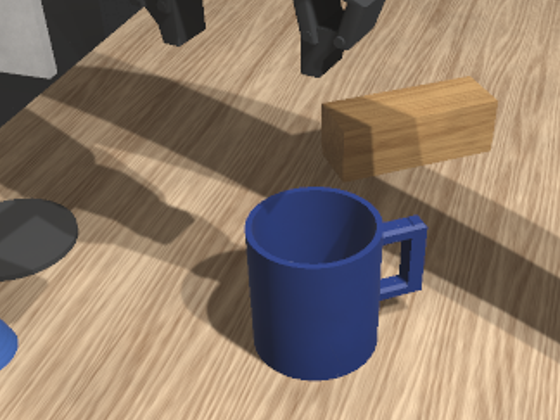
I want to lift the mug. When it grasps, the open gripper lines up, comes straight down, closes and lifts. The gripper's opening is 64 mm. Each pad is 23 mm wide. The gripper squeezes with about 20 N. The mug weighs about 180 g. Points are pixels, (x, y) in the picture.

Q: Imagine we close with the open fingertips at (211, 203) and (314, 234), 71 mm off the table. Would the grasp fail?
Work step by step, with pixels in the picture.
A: Way in: clear.
The fingers overlap it by 8 mm from their tips.
Width at the pads: 6 mm
Once gripped, the pads press on it about 10° from head-on.
Weight: about 180 g
Center of mass: (325, 288), 38 mm horizontally from the middle of where it's gripped
The pads can hold that.
Answer: No
